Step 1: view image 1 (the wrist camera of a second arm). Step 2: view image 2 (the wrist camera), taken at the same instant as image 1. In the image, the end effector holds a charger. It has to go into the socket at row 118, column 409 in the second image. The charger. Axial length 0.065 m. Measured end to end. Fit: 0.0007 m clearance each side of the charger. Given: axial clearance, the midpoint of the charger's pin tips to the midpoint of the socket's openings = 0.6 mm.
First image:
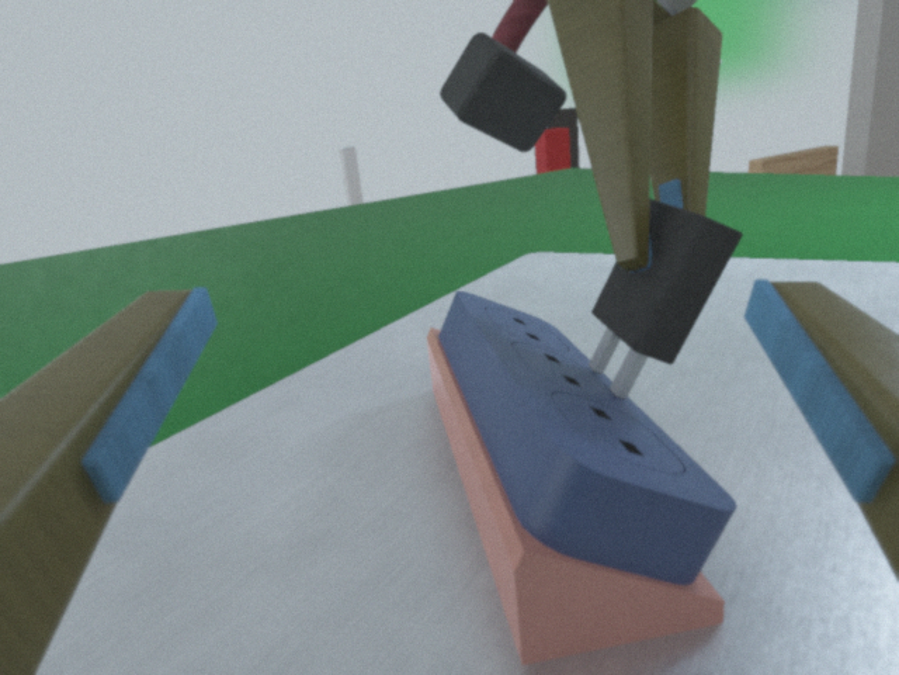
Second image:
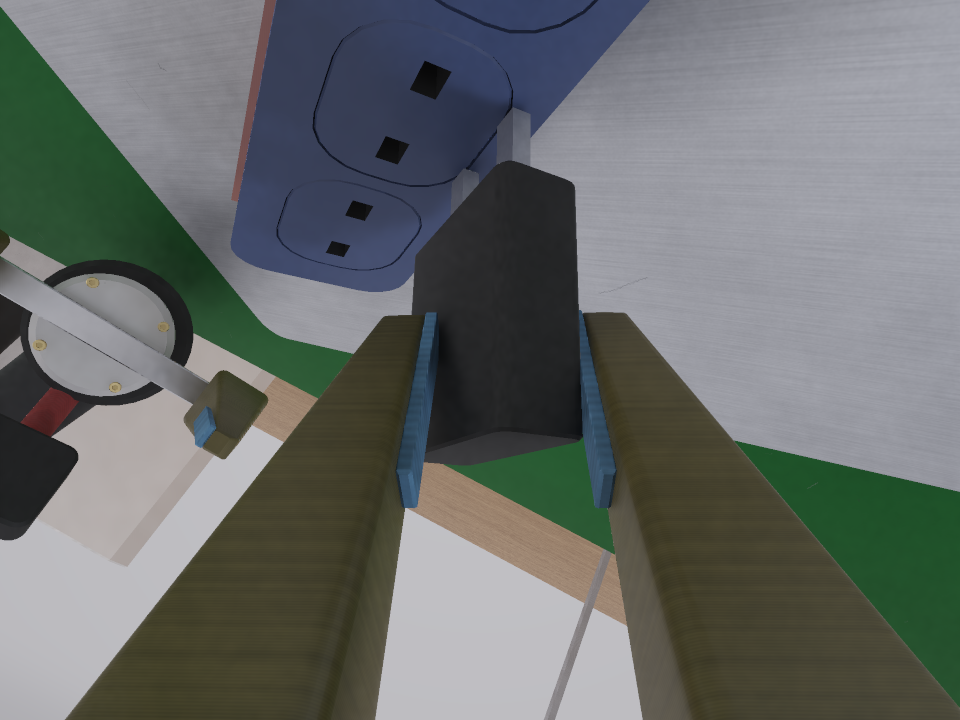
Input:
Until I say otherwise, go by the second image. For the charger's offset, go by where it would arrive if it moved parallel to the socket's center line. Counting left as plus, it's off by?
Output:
-17 mm
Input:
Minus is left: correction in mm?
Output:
-17 mm
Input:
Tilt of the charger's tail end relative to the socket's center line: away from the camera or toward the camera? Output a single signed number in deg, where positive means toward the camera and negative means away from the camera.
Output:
-2
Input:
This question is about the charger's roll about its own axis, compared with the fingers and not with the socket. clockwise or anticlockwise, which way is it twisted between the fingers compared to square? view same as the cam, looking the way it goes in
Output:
clockwise
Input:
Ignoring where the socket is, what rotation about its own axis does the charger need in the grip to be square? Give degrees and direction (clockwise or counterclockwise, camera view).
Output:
30° counterclockwise
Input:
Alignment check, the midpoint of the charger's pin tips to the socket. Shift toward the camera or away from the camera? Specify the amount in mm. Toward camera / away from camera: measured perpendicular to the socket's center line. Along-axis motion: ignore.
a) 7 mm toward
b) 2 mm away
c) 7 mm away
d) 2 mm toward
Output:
a
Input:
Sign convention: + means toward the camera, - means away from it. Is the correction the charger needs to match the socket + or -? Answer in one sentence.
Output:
The correction is +.
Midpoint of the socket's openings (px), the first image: (561, 369)
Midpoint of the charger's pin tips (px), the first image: (605, 382)
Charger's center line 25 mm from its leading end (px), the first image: (636, 321)
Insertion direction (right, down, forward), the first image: [-0.37, 0.90, 0.24]
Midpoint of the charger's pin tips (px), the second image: (487, 149)
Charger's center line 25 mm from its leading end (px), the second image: (485, 253)
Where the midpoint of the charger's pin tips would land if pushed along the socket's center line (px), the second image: (487, 147)
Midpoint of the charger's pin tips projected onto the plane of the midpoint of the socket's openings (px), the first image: (604, 383)
